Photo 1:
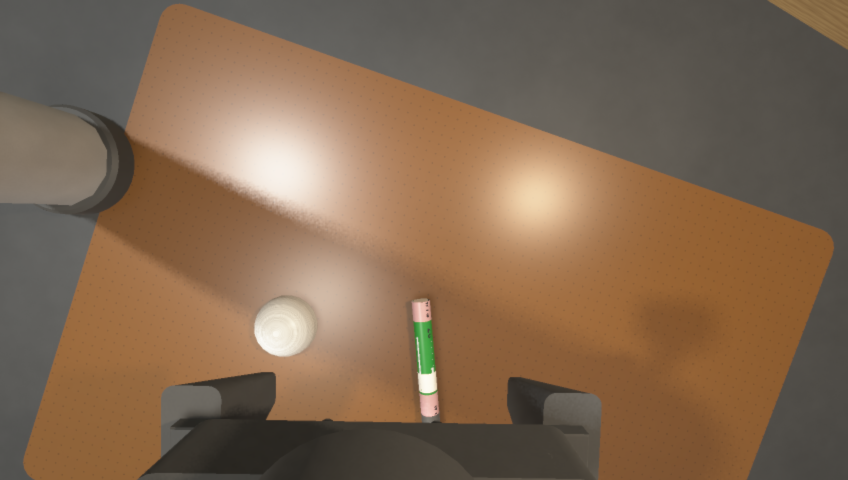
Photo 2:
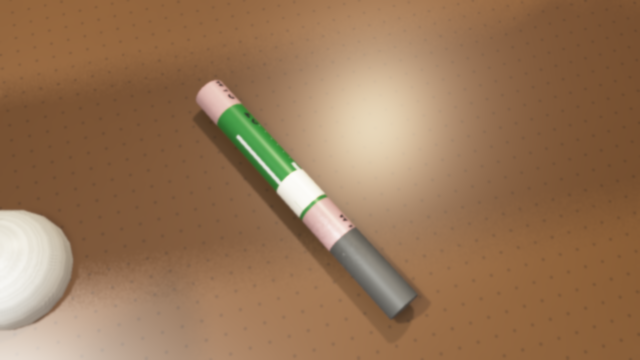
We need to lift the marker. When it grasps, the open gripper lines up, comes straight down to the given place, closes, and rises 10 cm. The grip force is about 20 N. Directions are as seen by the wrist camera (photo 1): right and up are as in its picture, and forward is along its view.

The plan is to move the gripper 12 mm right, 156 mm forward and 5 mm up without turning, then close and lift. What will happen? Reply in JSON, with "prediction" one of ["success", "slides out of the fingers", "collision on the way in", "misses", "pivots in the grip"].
{"prediction": "success"}
